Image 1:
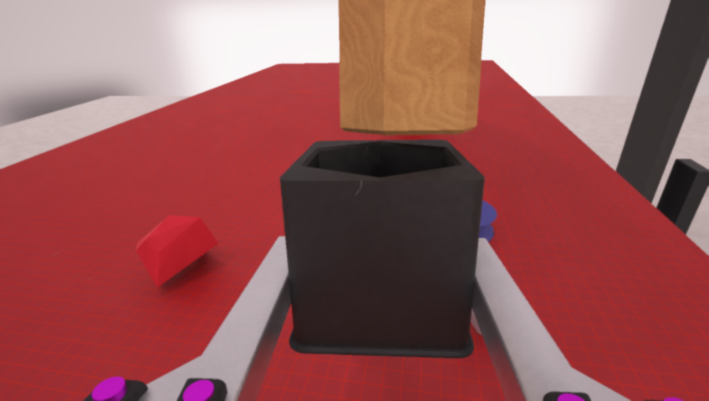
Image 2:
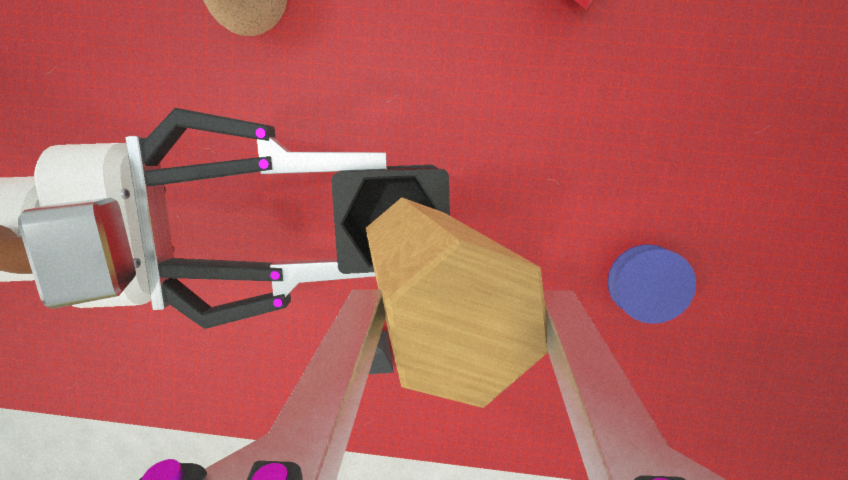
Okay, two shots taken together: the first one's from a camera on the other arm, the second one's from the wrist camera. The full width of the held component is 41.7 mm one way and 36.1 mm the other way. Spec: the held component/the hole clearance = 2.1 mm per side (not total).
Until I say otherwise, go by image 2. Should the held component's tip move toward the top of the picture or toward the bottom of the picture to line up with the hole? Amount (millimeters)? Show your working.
Tip at (409, 242), hole at (392, 222)
Gap along the axis ≈ 6.1 mm
Pushed straight in, it lands at (408, 239)
Its miss has a component of 17.9 px toward the bottom of the picture
Scale that way ≈ 2.11 px/mm
Offset = 17.9 / 2.11 = 8.5 mm
Answer: Up, 8.5 mm
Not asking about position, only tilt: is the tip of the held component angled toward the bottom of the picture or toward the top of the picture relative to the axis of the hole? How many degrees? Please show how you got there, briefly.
Tip at (409, 242)
50 mm back along its center line: (429, 269)
If it were straight, that would be at (417, 269)
The difference has a component of 0.7 px toward the bottom of the picture
At about 2.82 px/mm, that's 0.7 / 2.82 = 0.2 mm
Its tail end leans asin(0.2 / 50) = 0° that way
Answer: 0°
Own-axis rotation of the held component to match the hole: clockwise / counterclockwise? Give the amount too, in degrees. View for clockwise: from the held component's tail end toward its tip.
Counterclockwise, 22°
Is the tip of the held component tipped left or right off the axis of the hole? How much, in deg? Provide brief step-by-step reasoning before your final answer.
Tip at (409, 242)
50 mm back along its center line: (429, 269)
If it were straight, that would be at (417, 269)
The difference has a component of 11.5 px right
At about 2.89 px/mm, that's 11.5 / 2.89 = 4.0 mm
Its tail end leans asin(4.0 / 50) = 5° that way, so its tip points left
Answer: Left, 5°
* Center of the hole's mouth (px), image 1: (380, 155)
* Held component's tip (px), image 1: (409, 130)
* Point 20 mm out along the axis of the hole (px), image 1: (380, 83)
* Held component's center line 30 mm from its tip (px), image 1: (412, 22)
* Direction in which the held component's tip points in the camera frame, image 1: [0.01, 0.97, 0.25]
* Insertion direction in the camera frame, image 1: [0.02, 0.95, 0.32]
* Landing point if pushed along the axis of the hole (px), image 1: (408, 150)
